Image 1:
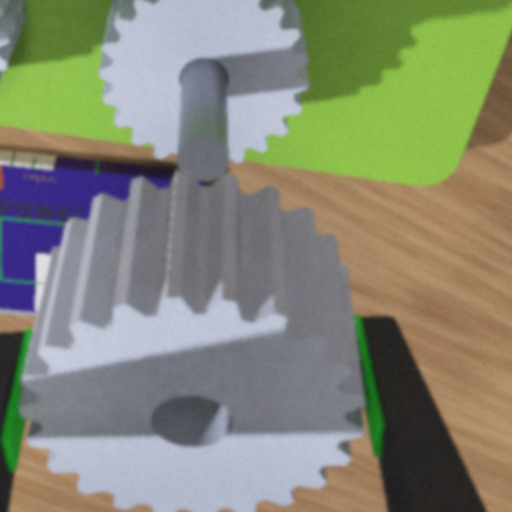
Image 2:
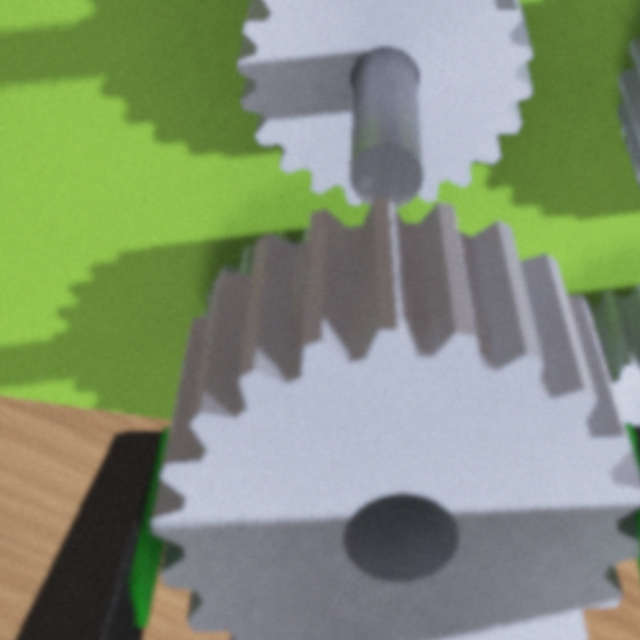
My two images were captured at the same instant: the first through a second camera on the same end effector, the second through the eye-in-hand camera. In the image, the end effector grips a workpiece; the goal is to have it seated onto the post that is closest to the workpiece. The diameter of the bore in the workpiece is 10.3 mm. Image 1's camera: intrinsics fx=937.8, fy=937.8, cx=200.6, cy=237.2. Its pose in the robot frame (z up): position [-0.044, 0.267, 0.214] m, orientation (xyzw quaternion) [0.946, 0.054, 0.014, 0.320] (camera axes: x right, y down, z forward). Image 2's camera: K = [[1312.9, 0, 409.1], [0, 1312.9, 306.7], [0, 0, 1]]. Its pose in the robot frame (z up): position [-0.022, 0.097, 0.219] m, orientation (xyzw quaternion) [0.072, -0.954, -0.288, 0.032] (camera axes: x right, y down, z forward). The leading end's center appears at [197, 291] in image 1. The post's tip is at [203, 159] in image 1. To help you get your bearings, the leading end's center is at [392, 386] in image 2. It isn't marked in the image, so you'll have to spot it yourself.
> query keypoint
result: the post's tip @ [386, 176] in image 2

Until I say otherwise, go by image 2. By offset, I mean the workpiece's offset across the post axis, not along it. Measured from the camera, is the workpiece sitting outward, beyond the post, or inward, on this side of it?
Outward
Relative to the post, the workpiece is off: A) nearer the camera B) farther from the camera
B
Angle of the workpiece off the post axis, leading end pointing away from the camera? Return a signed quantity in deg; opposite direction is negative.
3
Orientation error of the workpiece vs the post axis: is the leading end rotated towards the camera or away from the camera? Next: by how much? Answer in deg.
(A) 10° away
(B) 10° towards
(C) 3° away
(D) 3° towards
C
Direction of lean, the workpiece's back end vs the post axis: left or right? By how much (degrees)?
1° right
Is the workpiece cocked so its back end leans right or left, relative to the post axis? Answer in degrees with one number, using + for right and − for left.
1
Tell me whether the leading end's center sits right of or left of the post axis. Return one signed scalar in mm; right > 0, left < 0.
0
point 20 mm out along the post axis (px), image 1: [202, 225]
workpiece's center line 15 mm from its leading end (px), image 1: [193, 369]
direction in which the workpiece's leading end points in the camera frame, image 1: [0.03, -0.65, 0.76]
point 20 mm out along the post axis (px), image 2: [387, 258]
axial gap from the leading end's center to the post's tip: 40 mm
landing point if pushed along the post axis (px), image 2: [389, 198]
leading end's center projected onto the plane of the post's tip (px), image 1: [200, 144]
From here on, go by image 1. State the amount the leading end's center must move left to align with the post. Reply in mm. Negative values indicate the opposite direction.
-1
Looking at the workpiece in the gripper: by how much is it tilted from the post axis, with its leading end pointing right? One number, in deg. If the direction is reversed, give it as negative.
1
